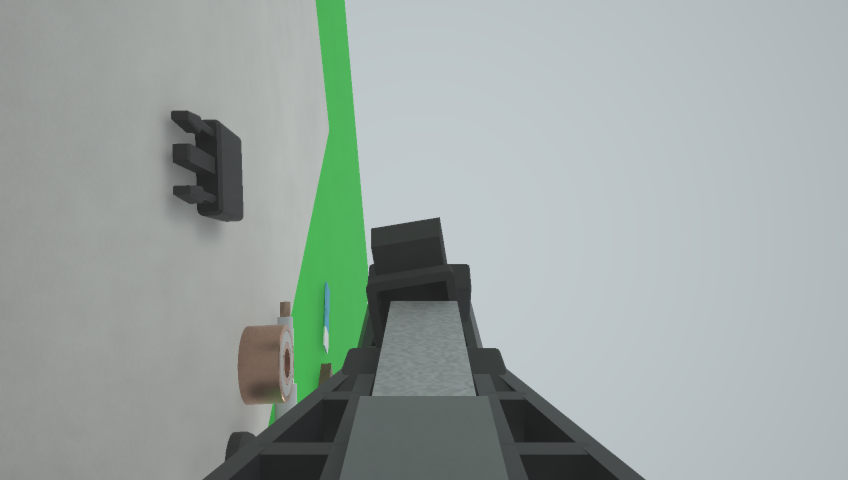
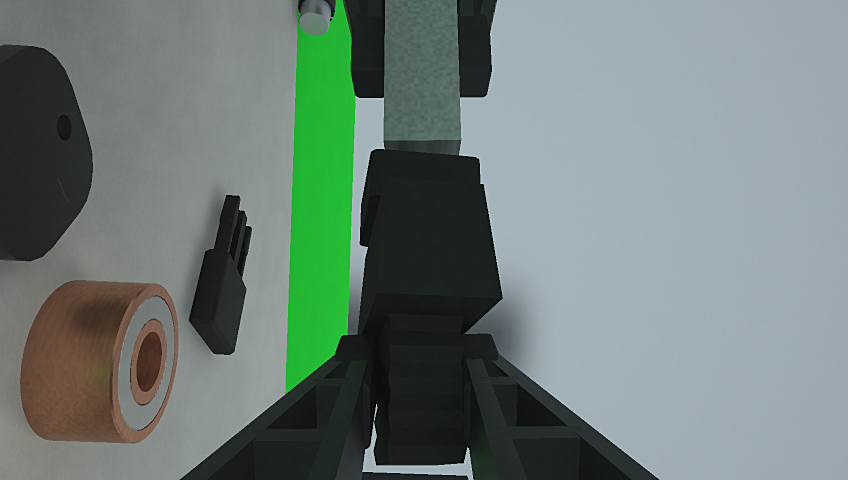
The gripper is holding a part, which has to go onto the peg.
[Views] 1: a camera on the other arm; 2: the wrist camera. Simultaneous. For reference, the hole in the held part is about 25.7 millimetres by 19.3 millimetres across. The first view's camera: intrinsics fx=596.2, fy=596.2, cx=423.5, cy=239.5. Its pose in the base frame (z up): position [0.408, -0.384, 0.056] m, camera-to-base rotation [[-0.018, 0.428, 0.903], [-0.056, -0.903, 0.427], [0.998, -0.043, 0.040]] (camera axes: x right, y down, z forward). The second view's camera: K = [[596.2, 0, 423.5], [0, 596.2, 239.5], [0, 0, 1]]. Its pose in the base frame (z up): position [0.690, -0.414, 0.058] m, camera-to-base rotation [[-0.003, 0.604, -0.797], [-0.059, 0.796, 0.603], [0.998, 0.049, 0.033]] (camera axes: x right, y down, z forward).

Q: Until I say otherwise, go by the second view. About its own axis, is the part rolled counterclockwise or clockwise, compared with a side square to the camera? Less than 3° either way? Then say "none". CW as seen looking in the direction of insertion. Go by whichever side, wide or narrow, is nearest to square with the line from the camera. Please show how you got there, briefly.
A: Across its leading end, its midline runs from (365, 179) to (465, 187)
Square to the camera, that would run from (365, 183) to (466, 183)
So it's rolled about 9° clockwise
=> clockwise

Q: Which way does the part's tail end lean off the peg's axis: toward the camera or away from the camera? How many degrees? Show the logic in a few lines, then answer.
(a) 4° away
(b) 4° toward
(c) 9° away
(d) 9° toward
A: If it were straight, the part would be seen about 67° from end-on
It's seen about 63° from end-on
Its tail end leans 67 - 63 = 4° toward the camera, so its leading end points away from the camera
=> b

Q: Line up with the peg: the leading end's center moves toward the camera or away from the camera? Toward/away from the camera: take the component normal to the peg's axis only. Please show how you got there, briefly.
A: The second view: leading end at (415, 183), peg at (422, 163)
The first view: leading end at (418, 331), peg at (424, 344)
Let g be the gap along the axis, d the offset away from the second view's camera, and s the offset to the right in the second view
s ≈ -1.5 mm
In the second view it looks 5.0 mm out along the axis: 0.91 g + 0.42 d = 5.0
In the first view it looks 3.4 mm out along the axis: 0.34 g + 0.94 d - 0.01 s = 3.4
Solving: g = 4.6 mm, d = 1.9 mm
=> toward

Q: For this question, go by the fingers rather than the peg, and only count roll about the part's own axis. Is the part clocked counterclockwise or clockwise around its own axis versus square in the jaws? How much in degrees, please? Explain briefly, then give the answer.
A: Across its leading end, its midline runs from (365, 179) to (465, 187)
Square in the fingers, that would run from (365, 183) to (466, 183)
So it's rolled about 9° clockwise
=> clockwise, 9°

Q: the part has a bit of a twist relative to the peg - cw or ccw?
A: cw

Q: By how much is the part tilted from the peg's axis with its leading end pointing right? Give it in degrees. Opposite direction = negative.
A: 0
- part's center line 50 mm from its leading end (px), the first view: (419, 295)
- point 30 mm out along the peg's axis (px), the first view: (424, 311)
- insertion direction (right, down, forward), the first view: [0.00, 0.17, -0.99]
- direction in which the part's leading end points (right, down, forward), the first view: [0.00, 0.10, -0.99]
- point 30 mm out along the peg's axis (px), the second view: (423, 283)
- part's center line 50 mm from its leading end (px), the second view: (416, 394)
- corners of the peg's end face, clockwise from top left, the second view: (383, 140), (461, 140), (454, 182), (388, 182)
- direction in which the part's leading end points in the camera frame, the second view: [-0.01, -0.93, 0.37]
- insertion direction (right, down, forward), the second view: [-0.01, -0.95, 0.30]
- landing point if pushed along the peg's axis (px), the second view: (415, 166)
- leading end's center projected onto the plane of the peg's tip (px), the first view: (418, 337)

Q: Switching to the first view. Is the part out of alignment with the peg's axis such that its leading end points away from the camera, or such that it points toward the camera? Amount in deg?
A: toward, 4°

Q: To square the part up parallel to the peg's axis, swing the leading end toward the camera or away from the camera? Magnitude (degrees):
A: away, 4°
